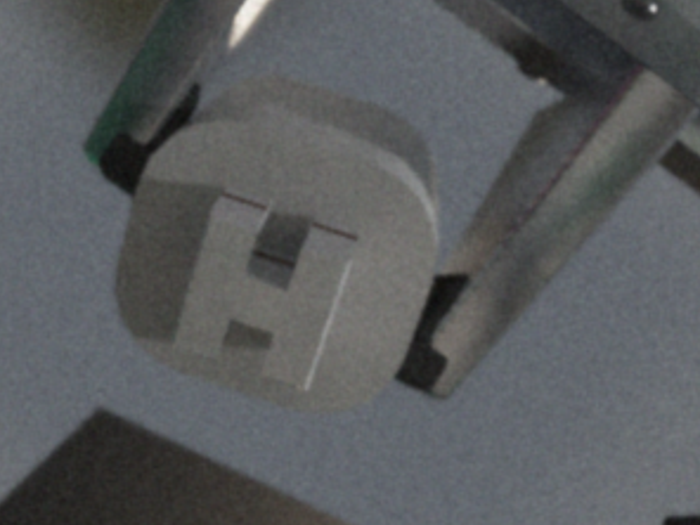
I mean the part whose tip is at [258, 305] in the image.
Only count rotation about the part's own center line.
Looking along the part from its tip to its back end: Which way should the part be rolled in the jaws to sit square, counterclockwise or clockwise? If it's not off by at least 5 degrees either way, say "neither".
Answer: Clockwise
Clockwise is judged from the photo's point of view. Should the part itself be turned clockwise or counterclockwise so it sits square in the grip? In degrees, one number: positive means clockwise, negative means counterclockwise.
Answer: 17
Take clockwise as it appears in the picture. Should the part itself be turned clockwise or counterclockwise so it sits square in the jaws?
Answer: Clockwise
